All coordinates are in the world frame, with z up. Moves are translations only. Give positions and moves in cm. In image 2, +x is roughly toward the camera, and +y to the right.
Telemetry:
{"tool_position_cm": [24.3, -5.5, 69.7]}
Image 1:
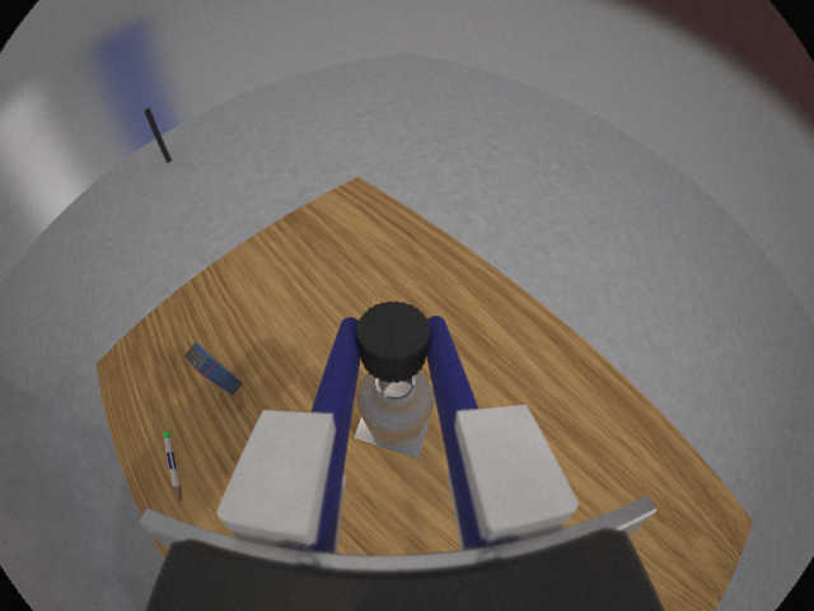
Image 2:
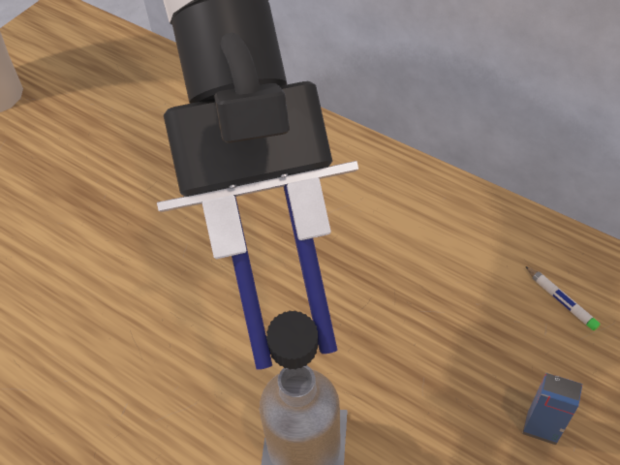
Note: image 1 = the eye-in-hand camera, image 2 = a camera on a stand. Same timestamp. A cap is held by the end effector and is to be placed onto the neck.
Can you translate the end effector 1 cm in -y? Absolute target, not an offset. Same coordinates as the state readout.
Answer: [24.3, -6.5, 69.7]
